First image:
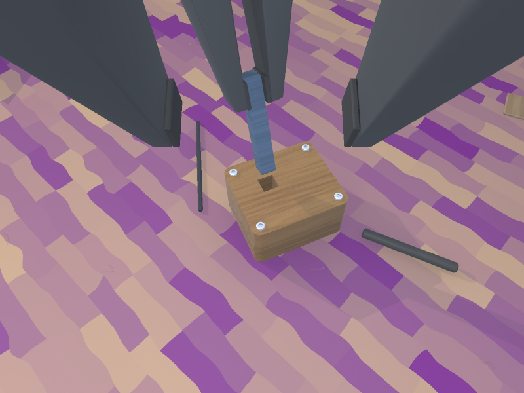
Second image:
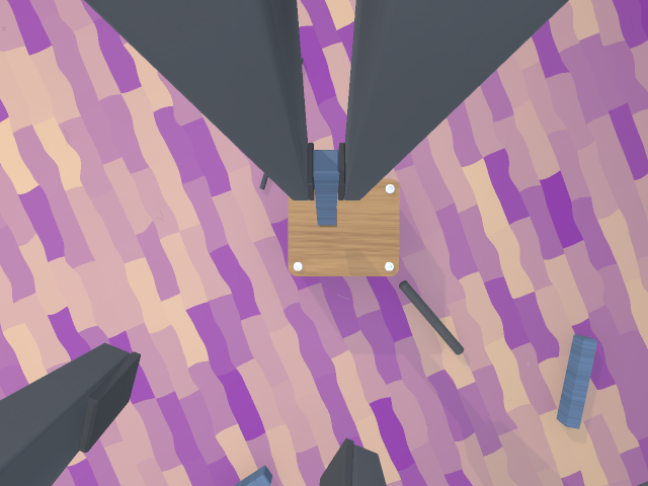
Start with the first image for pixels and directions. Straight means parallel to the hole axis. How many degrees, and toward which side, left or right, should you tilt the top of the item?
8 degrees, right

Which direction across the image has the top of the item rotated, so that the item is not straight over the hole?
Left

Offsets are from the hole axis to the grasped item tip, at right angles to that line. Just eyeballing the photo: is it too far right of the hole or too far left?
It's too far left.

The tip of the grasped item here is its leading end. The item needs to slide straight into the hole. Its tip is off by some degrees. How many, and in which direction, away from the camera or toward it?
16 degrees, toward the camera.
